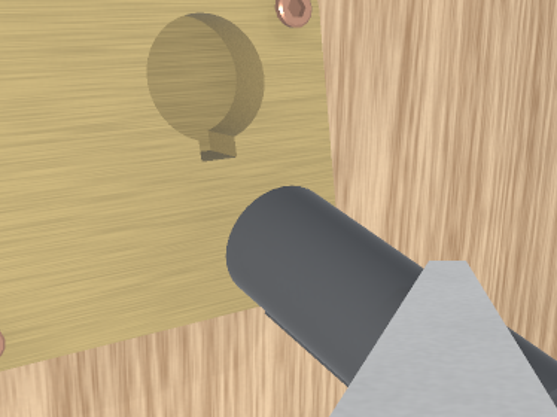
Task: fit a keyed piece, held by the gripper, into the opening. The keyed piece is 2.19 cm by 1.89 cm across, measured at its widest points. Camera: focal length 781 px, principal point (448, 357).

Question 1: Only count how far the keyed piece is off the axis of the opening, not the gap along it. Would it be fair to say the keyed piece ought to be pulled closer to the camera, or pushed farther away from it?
pulled
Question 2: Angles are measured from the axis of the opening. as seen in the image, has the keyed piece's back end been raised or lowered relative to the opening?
it's been lowered.
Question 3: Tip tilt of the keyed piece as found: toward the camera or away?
As found, the tip is tilted 11° toward the camera.
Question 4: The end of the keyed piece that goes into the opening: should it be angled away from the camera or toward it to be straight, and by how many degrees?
Away from the camera, 11°
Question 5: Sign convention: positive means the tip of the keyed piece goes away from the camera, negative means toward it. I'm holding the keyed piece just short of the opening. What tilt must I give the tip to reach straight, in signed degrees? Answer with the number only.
11
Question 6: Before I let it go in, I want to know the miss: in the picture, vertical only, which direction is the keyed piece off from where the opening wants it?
Down
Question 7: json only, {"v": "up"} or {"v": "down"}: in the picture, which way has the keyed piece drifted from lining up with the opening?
{"v": "down"}
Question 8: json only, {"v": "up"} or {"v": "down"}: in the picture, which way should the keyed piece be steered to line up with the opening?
{"v": "up"}
